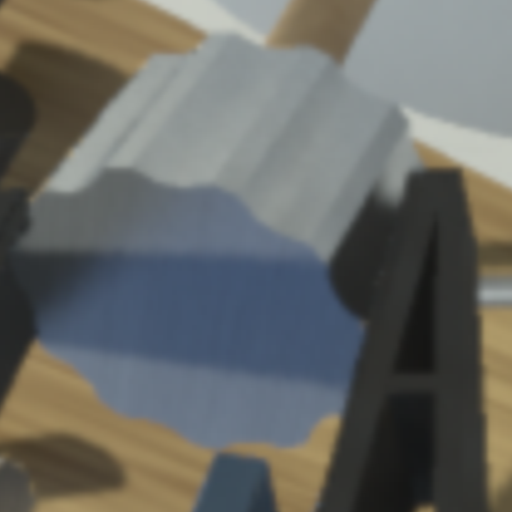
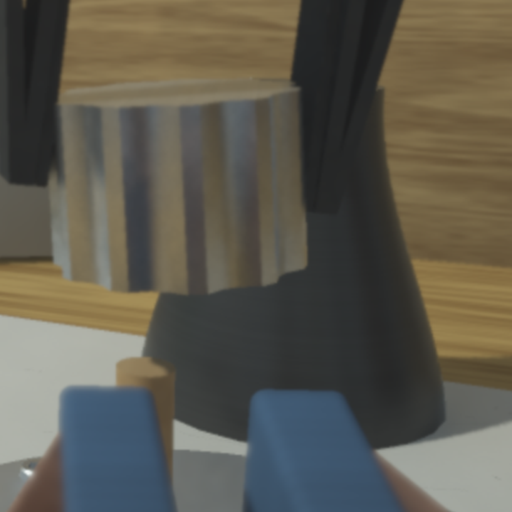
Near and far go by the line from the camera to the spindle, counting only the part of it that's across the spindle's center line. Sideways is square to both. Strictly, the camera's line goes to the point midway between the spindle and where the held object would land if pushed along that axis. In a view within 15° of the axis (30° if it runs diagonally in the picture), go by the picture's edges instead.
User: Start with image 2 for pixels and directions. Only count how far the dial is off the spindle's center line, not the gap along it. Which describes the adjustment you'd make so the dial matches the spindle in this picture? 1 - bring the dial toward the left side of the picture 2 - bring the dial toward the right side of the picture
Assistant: 1

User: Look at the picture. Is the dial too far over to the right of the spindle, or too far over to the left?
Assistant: right

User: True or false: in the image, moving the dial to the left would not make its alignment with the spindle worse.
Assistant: True

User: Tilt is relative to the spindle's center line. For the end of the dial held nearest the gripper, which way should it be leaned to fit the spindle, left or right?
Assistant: right

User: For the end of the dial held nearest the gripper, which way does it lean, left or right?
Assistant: left
